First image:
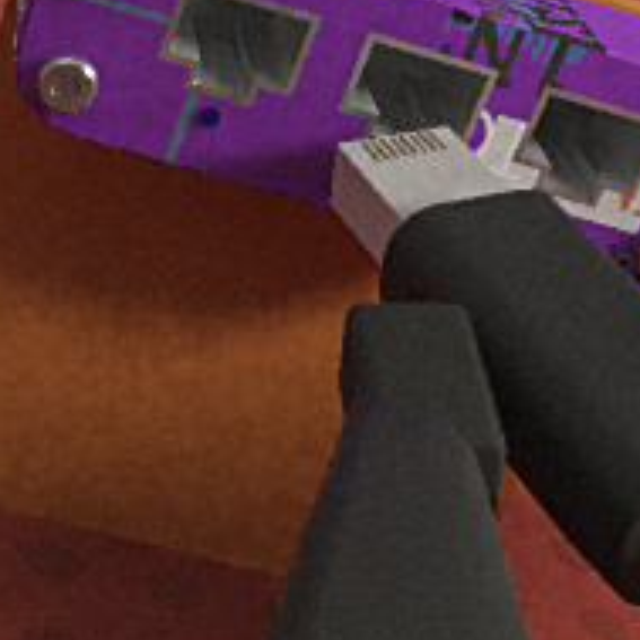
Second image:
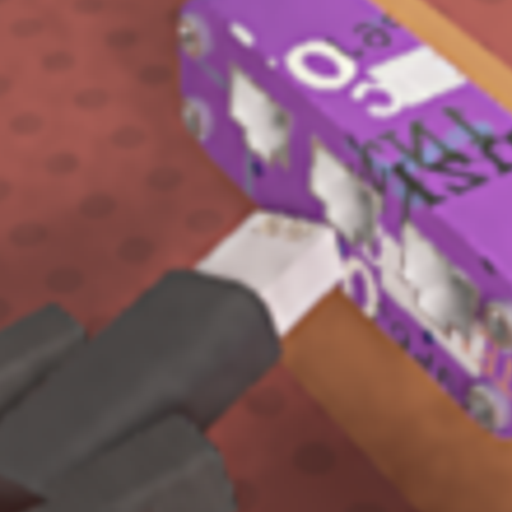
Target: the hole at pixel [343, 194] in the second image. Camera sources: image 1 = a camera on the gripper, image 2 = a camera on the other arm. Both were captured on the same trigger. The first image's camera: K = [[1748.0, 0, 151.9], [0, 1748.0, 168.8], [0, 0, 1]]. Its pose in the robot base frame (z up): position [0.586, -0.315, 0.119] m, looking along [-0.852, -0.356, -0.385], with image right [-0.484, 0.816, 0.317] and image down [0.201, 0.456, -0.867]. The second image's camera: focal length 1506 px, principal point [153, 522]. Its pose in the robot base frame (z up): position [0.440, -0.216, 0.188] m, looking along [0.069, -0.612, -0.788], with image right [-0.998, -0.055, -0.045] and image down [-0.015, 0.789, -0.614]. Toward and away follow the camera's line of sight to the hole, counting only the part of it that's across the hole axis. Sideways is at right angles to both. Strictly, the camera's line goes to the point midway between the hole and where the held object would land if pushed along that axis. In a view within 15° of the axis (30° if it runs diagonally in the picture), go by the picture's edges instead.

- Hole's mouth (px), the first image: [418, 90]
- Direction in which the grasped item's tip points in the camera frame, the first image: [-0.35, -0.51, 0.78]

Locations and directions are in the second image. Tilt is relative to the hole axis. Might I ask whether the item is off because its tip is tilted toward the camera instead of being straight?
No

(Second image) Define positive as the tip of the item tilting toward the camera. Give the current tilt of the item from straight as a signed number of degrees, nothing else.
-12
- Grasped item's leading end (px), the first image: [387, 163]
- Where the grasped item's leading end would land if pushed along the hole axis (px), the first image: [379, 143]

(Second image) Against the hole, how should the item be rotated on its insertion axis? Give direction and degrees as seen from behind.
Clockwise 17°

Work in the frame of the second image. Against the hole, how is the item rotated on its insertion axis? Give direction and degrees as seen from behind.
Anticlockwise 17°
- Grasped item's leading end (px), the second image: [301, 241]

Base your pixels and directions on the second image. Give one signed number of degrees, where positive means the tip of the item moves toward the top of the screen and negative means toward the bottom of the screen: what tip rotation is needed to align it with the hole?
-15

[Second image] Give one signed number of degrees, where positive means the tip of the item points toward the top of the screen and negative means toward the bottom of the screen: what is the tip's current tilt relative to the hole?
15
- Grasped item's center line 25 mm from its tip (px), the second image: [171, 363]

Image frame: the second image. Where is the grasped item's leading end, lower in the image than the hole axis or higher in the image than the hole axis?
Lower

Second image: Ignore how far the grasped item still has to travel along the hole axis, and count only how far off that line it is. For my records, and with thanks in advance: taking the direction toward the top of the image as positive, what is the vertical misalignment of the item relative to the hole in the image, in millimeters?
-3.1 mm
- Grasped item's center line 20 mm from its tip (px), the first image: [494, 283]

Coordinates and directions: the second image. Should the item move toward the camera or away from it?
toward
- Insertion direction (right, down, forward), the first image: [-0.05, -0.42, 0.91]
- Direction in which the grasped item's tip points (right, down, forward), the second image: [0.64, -0.64, 0.42]
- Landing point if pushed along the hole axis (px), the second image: [333, 227]
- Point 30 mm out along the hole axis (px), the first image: [489, 233]
